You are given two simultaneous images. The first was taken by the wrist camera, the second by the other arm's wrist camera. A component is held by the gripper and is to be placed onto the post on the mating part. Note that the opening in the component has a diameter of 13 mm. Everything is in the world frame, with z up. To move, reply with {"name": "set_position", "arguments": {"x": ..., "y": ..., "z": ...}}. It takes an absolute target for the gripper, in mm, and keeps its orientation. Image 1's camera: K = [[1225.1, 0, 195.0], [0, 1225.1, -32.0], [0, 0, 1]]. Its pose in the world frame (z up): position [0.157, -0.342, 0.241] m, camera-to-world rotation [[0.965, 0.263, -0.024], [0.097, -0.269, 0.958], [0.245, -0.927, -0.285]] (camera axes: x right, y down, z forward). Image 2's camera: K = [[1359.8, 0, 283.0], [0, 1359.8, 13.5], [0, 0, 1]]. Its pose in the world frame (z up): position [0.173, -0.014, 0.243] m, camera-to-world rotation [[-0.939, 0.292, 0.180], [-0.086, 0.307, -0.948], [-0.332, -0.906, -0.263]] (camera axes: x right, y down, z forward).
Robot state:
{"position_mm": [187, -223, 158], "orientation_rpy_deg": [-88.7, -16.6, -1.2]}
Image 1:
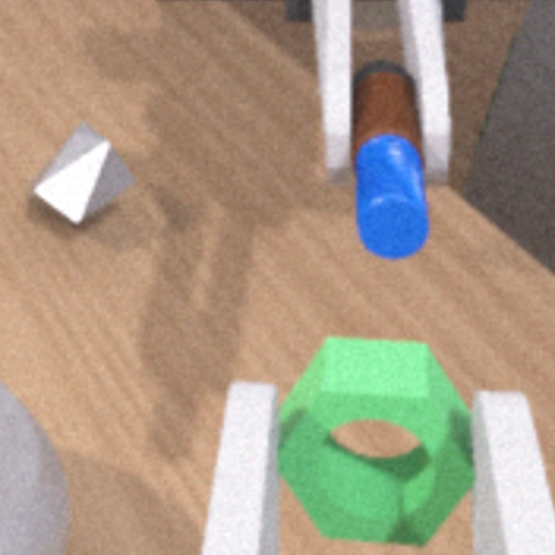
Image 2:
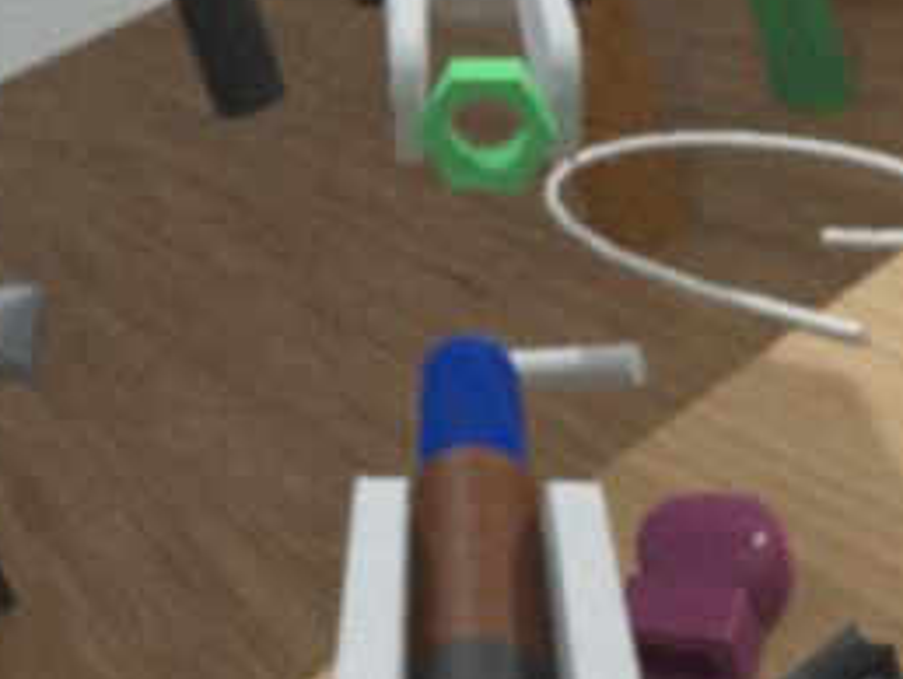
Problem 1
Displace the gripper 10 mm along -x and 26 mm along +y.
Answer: {"name": "set_position", "arguments": {"x": 177, "y": -197, "z": 158}}
